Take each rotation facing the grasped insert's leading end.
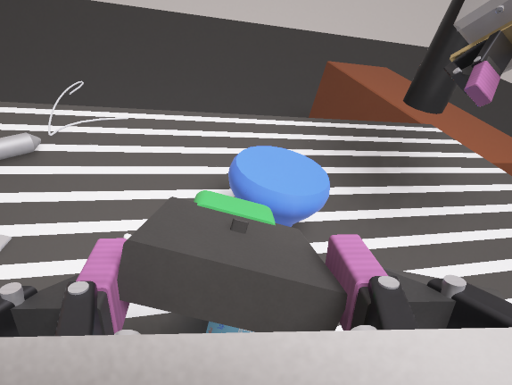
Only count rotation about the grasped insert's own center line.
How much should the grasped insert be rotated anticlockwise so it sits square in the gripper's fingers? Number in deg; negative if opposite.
-15
